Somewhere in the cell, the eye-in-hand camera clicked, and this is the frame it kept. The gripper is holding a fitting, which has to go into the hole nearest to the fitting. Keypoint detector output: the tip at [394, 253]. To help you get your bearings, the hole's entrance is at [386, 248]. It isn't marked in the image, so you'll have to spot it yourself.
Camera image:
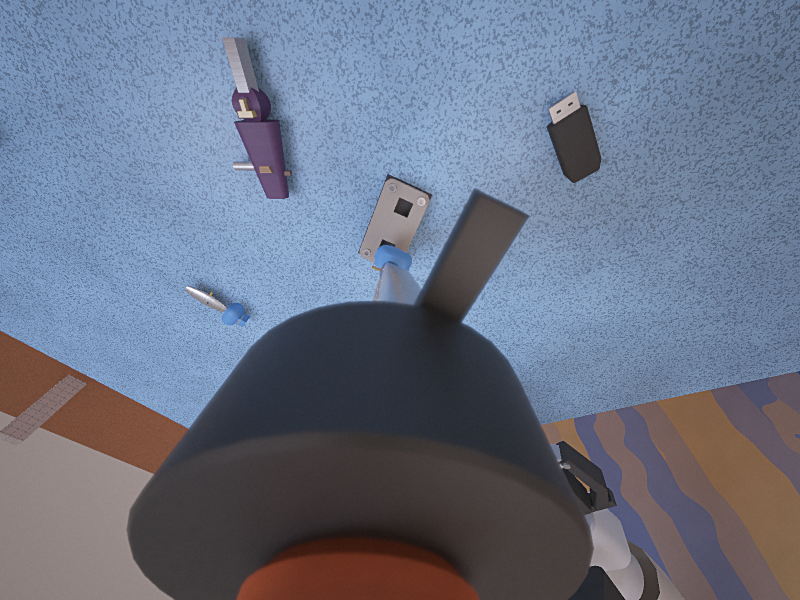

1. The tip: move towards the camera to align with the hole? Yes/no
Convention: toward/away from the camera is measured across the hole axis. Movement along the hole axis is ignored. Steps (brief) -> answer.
Tip at [394, 253], hole at [386, 248]
Gap along the axis ≈ 4.5 mm
Pushed straight in, it lands at [394, 251]
Its miss has a component of 1.7 px away from the camera
Scale that way ≈ 1.3 px/mm
Offset = 1.7 / 1.3 = 1.3 mm
Final answer: yes
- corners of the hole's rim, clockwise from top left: [382, 239], [395, 244], [390, 257], [377, 251]
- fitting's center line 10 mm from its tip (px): [393, 258]
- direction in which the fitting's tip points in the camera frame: [0.01, -0.48, 0.88]
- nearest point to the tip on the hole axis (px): [385, 250]
